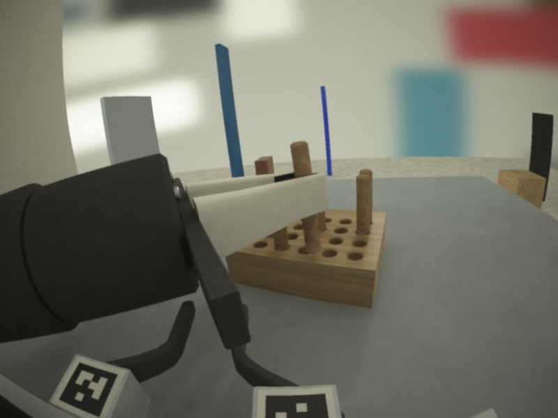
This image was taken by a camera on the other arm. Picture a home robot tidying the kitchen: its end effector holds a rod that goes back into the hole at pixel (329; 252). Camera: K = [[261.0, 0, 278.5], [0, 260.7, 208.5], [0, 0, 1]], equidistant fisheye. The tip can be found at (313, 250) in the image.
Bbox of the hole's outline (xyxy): [321, 248, 337, 256]
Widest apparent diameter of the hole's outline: 15 px
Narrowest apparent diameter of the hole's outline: 8 px
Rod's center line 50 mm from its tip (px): (301, 158)
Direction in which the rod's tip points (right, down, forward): [0.17, 0.91, 0.39]
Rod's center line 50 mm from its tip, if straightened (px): (307, 156)
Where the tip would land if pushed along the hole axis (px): (314, 255)
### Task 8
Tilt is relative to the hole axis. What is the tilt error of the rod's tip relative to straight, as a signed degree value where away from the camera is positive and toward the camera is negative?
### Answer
+3.4°
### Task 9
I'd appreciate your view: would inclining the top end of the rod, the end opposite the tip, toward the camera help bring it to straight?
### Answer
No
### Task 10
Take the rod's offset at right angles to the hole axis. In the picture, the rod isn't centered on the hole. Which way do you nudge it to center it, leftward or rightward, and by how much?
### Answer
Rightward, 8.3 mm
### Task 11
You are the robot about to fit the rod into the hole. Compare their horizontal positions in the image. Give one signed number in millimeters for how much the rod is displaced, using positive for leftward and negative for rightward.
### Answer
+8.3 mm
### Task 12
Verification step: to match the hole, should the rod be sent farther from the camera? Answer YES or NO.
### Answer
YES
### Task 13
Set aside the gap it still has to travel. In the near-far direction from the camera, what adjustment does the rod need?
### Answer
Move it farther from the camera.
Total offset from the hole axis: 8.5 mm
